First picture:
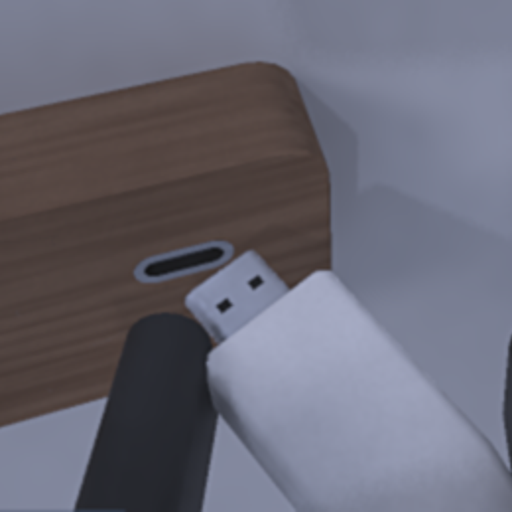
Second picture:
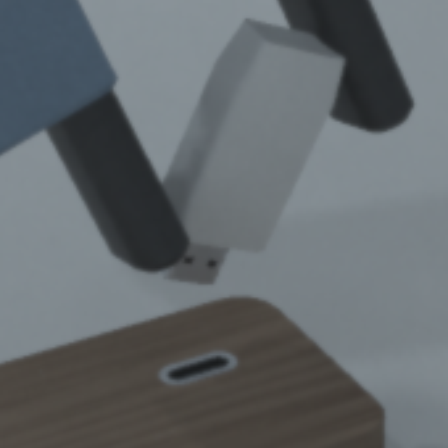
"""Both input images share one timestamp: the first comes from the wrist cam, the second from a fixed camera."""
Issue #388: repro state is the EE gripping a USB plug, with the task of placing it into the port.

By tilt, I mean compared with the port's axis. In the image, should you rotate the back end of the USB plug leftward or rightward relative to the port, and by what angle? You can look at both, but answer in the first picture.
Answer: Leftward, 24°
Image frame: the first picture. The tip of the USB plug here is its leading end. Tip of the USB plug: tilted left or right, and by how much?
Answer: Left by 24°
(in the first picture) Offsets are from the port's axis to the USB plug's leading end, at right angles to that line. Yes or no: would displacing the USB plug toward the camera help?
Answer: No
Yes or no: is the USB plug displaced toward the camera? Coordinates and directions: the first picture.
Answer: Yes
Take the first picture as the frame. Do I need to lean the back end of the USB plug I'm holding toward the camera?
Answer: Yes.
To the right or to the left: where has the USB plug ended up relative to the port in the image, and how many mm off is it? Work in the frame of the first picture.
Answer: To the right, 3.0 mm
